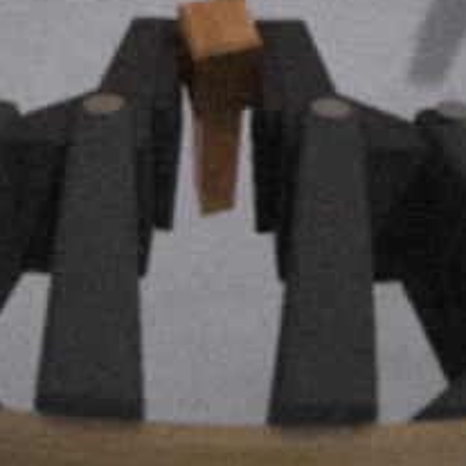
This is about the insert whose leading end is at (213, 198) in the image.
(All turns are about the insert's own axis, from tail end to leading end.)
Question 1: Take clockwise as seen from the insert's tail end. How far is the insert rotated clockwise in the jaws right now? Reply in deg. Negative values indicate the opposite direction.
-16
